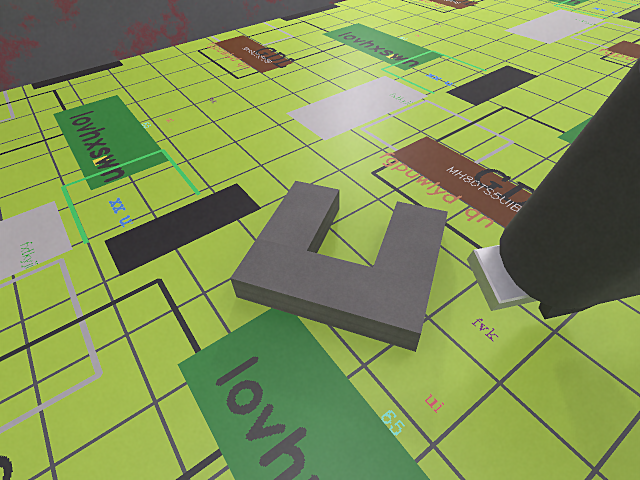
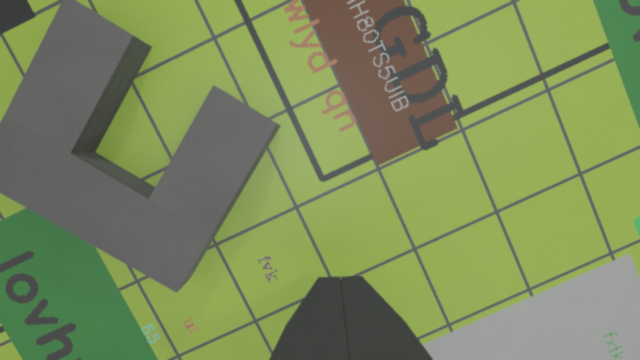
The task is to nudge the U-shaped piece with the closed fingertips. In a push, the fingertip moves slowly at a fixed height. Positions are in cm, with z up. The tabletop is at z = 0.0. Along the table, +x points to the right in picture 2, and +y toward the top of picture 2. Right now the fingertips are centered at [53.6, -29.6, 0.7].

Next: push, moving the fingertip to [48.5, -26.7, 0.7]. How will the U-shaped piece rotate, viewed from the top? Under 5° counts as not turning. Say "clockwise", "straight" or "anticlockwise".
straight

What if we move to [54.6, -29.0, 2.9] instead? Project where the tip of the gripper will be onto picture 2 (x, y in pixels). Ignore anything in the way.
[379, 292]
